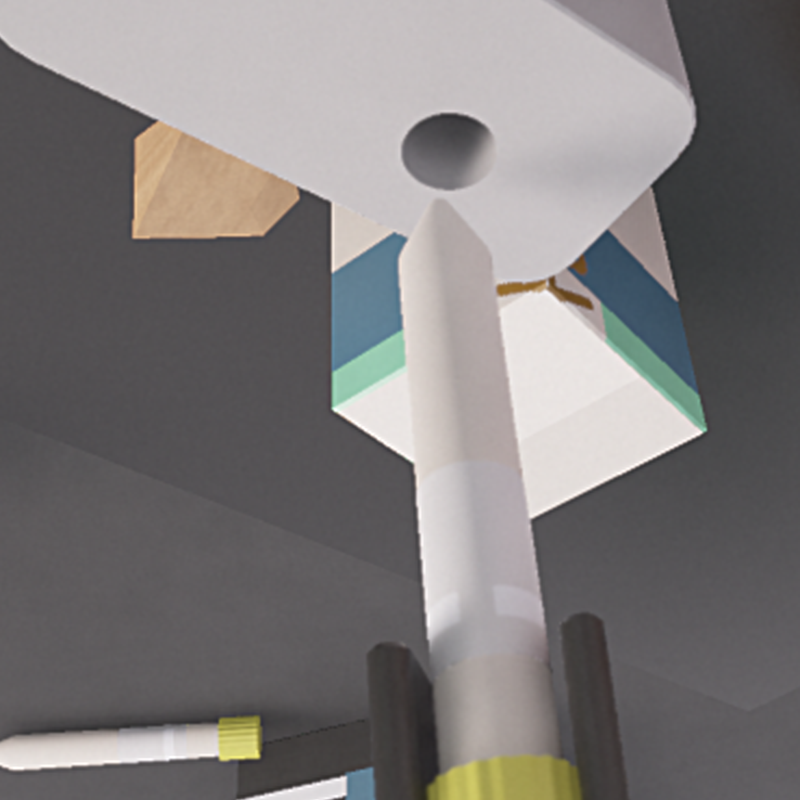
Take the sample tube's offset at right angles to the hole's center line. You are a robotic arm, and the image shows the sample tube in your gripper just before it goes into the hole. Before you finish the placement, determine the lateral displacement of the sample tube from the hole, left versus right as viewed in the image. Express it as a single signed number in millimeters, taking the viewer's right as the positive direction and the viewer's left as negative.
-2 mm
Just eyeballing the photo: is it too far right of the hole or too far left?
It's too far left.
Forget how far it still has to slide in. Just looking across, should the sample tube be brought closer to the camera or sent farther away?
closer
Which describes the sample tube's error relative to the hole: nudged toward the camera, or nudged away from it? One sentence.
It's nudged away from the camera.
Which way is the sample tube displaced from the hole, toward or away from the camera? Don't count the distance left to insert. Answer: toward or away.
away
